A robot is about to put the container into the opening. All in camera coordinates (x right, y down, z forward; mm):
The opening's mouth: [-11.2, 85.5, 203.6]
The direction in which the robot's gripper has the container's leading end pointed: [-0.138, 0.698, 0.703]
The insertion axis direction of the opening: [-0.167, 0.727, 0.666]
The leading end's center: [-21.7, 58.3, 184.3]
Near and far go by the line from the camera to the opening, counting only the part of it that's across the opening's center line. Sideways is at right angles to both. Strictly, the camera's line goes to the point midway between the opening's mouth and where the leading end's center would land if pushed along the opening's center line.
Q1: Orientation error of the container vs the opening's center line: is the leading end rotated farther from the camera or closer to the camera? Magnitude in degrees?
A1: 3° farther

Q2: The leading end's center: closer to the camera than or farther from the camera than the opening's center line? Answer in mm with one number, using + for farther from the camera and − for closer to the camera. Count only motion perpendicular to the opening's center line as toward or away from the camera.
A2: +1.7

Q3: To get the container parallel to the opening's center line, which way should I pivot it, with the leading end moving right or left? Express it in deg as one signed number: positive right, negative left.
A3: -1

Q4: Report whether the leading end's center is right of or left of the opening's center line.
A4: left
